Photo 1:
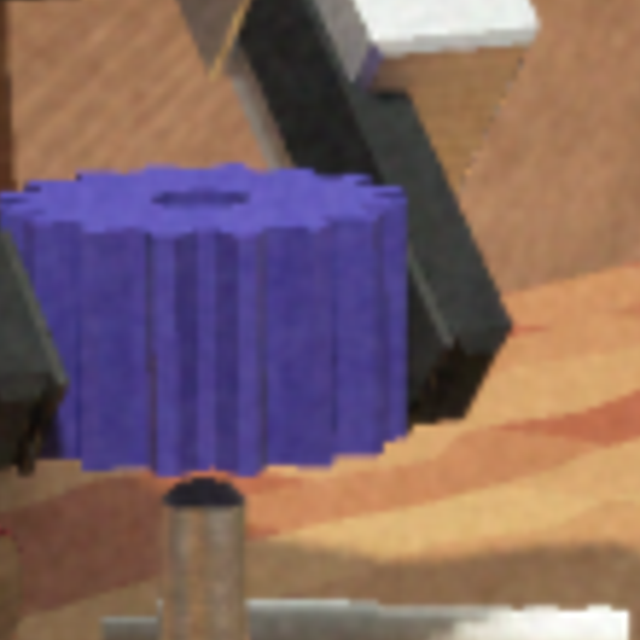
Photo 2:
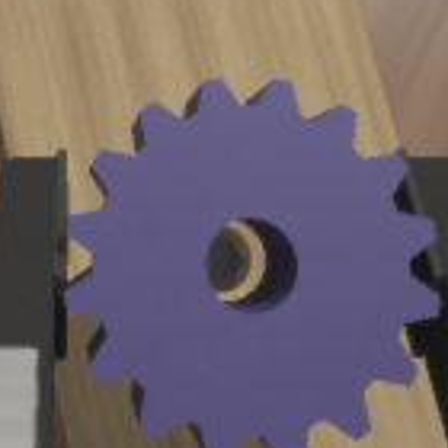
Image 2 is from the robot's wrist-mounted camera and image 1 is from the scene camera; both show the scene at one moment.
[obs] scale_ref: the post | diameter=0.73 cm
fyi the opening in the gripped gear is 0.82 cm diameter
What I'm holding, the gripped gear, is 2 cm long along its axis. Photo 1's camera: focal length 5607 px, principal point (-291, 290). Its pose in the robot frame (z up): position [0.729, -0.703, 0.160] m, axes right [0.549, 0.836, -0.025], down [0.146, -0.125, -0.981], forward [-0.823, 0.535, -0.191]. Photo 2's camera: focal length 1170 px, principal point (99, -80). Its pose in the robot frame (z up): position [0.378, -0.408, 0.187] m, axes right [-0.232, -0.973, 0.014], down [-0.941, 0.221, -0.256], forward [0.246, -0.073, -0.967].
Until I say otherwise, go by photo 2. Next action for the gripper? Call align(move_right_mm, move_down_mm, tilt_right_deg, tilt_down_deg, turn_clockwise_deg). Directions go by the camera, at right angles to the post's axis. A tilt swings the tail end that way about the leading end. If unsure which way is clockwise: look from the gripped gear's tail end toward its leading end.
align(-0.1, 0.0, 0, 0, 0)
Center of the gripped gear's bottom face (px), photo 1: (202, 431)
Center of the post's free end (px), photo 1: (203, 484)
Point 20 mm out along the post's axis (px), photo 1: (201, 247)
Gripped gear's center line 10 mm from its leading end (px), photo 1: (201, 313)
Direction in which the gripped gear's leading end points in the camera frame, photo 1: [0.03, 0.98, 0.19]
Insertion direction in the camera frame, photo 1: [0.02, 0.98, 0.19]
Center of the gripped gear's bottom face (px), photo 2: (225, 259)
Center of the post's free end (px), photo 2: (220, 258)
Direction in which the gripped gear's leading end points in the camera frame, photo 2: [-0.02, 0.25, 0.97]
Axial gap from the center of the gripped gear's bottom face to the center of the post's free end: 4.4 mm
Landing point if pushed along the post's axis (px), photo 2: (220, 258)
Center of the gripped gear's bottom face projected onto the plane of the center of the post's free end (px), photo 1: (203, 484)
